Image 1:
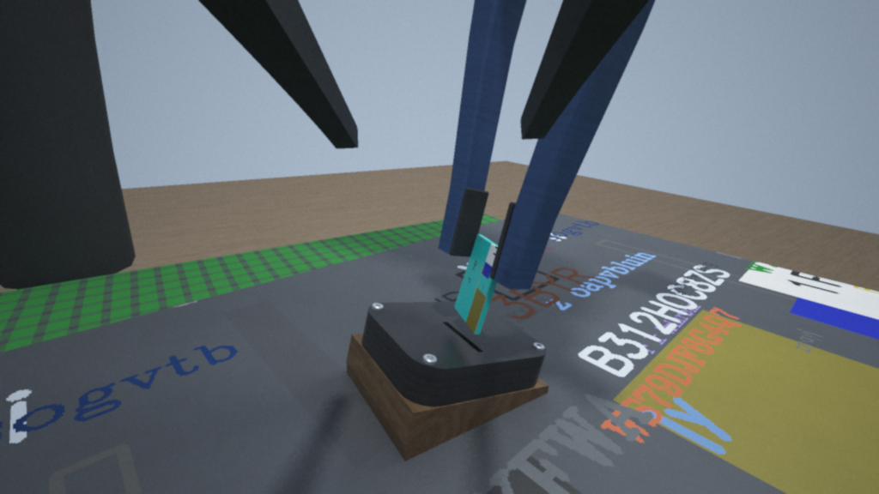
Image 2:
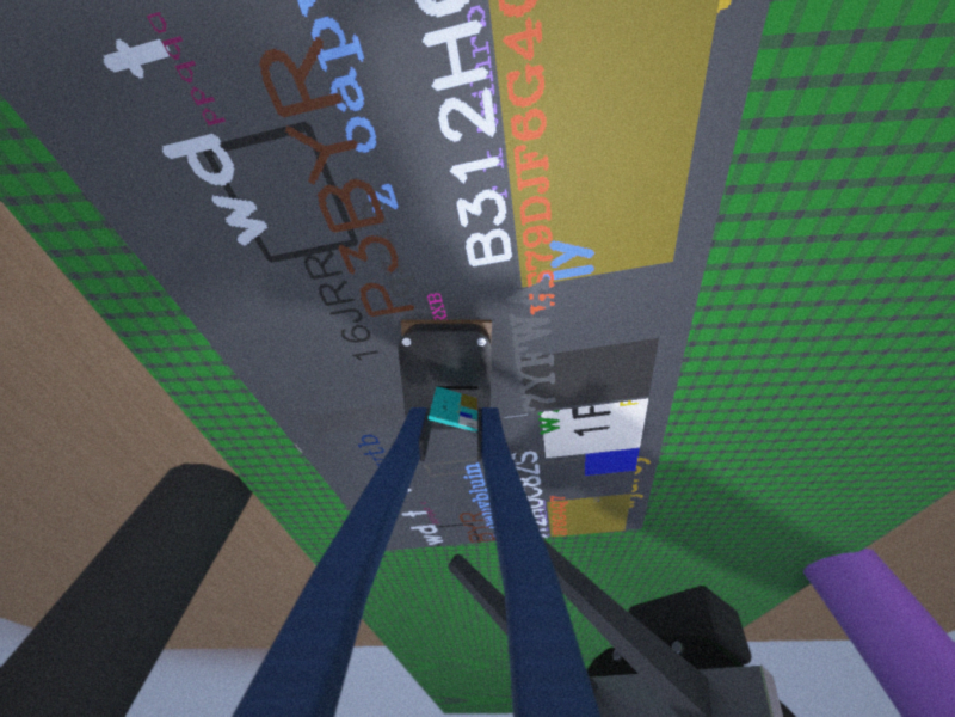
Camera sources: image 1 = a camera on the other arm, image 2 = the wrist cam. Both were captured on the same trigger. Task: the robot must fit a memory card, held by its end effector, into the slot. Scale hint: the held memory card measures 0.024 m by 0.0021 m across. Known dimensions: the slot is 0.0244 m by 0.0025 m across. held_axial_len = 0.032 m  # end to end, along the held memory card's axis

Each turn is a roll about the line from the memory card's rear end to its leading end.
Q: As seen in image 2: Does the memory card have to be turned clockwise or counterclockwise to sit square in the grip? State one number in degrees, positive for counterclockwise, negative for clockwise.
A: 17.8

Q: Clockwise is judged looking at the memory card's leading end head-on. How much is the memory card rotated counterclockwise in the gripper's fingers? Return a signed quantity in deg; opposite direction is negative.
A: 17.8
